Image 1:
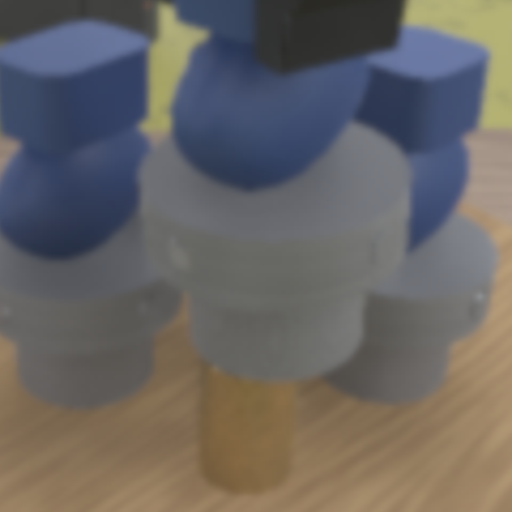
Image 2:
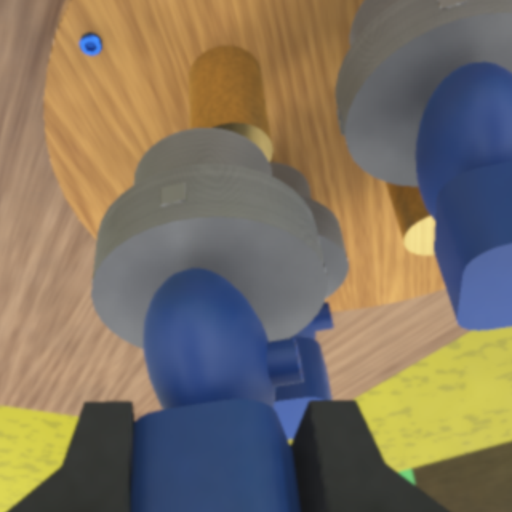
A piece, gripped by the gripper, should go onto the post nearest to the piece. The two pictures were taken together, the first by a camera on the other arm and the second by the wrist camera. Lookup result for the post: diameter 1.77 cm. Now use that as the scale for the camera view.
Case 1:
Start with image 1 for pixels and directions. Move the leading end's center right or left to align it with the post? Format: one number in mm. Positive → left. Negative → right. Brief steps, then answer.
Leading end at (276, 328), post at (251, 348)
Gap along the axis ≈ 8.0 mm
Pushed straight on, it lands at (273, 367)
Its miss has a component of 23.4 px right
Scale that way ≈ 5.82 px/mm
Offset = 23.4 / 5.82 = 4.0 mm
Answer: +4.0

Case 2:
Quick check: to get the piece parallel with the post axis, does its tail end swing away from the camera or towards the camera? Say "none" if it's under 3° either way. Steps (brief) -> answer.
Leading end at (276, 328)
30 mm back along its center line: (274, 168)
If it were straight, that would be at (287, 165)
The difference has a component of 3.4 px towards the camera
At about 2.89 px/mm, that's 3.4 / 2.89 = 1.2 mm
Its tail end leans asin(1.2 / 30) = 2° that way, so its leading end points away from the camera
Answer: none

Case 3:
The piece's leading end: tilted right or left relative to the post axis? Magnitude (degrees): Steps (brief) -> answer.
Leading end at (276, 328)
30 mm back along its center line: (274, 168)
If it were straight, that would be at (287, 165)
The difference has a component of 12.0 px left
At about 6.64 px/mm, that's 12.0 / 6.64 = 1.8 mm
Its tail end leans asin(1.8 / 30) = 3° that way, so its leading end points right
Answer: Right, 3°

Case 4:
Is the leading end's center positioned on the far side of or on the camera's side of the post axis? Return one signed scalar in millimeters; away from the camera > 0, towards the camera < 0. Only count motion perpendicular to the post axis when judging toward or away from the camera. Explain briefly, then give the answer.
Image 1: leading end at (276, 328), post at (251, 348)
Image 2: leading end at (202, 183), post at (231, 154)
Let g be the gap along the axis, d the offset away from image 1's camera, and s the offset to the right in image 1
s ≈ 4.0 mm
In image 1 it looks 3.5 mm out along the axis: 0.81 g + 0.58 d - 0.01 s = 3.5
In image 2 it looks -6.5 mm across the axis (right is positive): 0.75 d - 0.67 s = -6.5
Solving: g = 8.0 mm, d = -5.1 mm
Answer: -5.1
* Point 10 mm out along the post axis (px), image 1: (253, 300)
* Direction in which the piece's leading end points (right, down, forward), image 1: [0.04, 0.75, 0.66]
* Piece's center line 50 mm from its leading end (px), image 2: (214, 404)
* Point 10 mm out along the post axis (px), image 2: (234, 188)
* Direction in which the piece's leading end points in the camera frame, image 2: [-0.01, -0.77, 0.64]
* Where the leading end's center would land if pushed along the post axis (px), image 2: (201, 156)

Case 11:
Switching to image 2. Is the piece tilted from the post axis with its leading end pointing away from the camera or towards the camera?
Away
